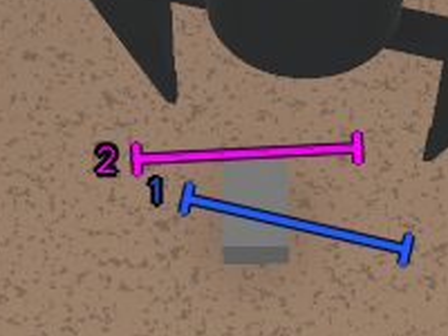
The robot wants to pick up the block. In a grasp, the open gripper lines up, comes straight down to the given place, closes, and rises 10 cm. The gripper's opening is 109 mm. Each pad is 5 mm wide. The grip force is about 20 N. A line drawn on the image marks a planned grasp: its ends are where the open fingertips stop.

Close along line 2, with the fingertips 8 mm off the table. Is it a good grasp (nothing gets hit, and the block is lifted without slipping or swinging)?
No.
